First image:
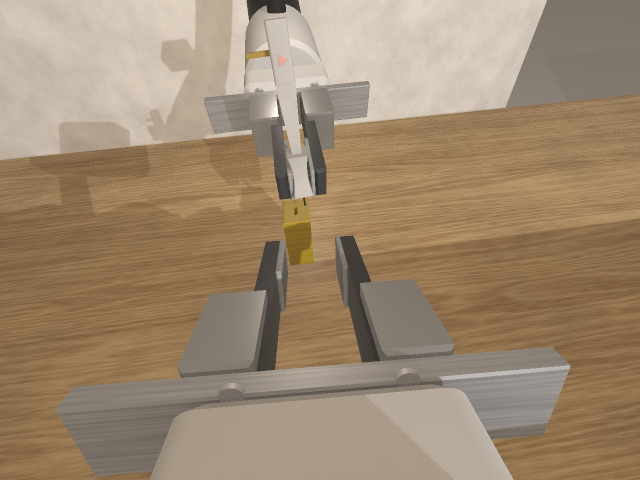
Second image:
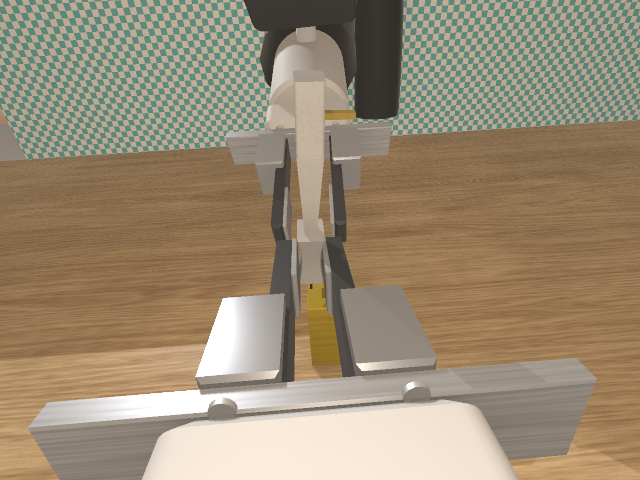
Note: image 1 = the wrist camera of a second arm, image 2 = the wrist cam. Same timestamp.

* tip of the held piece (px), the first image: x=304, y=203
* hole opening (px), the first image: x=295, y=210
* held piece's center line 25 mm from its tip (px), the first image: x=297, y=157
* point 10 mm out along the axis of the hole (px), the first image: x=293, y=195
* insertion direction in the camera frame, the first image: [0.04, 0.70, 0.72]
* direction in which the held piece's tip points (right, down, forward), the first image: [0.11, 0.78, 0.62]
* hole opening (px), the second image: x=324, y=292
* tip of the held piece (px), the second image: x=311, y=284
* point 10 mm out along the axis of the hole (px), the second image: x=323, y=273
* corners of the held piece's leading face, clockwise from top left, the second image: x=309, y=279, x=311, y=279, x=312, y=289, x=310, y=289
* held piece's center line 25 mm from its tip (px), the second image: x=310, y=236
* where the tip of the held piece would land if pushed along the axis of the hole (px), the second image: x=311, y=293
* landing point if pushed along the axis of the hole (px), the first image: x=305, y=209
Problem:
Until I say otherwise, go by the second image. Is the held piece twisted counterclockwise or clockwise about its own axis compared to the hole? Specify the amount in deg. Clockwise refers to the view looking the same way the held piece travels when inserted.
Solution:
2 degrees counterclockwise
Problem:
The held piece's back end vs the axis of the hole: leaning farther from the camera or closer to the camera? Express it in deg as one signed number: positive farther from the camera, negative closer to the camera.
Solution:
-8
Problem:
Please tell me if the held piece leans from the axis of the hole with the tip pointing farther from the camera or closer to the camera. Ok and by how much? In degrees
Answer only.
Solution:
8 degrees farther
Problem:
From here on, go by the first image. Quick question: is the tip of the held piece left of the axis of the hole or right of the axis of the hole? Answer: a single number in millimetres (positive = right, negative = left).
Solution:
5
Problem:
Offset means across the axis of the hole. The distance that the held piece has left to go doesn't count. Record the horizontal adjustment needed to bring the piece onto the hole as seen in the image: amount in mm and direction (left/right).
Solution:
5 mm left
